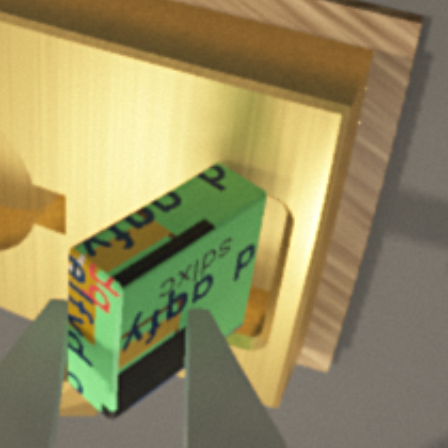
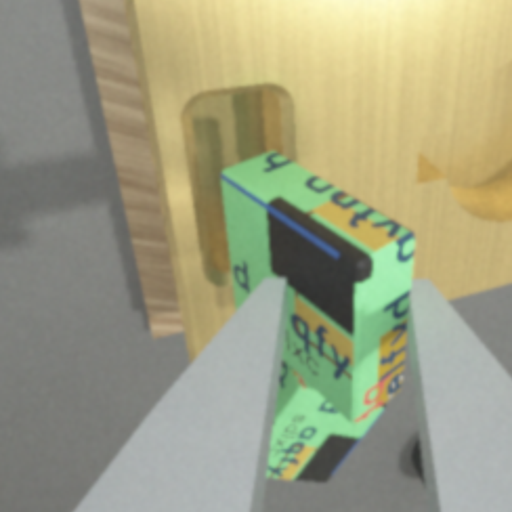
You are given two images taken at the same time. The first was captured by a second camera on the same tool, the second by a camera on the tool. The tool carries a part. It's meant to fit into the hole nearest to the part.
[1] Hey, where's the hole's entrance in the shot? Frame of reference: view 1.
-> (231, 271)

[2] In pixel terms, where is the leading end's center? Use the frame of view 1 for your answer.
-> (231, 247)

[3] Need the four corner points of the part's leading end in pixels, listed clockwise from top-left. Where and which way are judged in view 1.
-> (219, 163), (267, 191), (242, 322), (201, 293)

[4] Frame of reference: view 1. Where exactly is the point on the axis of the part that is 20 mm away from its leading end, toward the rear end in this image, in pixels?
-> (153, 300)

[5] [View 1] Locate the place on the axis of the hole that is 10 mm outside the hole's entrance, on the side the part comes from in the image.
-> (213, 306)

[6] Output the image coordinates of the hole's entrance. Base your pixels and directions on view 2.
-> (246, 192)

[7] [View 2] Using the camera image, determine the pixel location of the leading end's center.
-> (254, 237)

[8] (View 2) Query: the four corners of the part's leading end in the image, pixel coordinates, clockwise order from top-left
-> (221, 171), (272, 152), (280, 290), (237, 314)

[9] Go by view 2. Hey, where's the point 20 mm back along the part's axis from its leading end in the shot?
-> (324, 290)

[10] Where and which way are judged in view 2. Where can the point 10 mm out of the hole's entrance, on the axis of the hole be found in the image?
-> (259, 221)

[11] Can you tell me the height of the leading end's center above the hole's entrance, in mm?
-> 2.3

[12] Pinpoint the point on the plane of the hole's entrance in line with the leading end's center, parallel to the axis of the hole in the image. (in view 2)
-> (251, 230)

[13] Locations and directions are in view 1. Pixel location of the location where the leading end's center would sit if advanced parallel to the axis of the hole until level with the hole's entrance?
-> (235, 239)

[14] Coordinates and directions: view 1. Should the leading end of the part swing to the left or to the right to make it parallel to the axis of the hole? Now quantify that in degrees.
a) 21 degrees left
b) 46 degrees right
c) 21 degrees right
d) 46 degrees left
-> a

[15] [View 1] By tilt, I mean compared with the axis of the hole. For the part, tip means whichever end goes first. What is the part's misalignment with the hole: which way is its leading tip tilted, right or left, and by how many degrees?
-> Right, 21 degrees

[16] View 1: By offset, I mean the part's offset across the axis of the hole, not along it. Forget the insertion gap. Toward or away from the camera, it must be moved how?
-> Away from the camera

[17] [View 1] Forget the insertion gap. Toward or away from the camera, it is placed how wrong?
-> Too much toward the camera

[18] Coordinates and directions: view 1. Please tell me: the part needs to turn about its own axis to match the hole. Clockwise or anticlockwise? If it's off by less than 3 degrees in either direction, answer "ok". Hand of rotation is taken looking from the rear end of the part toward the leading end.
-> ok
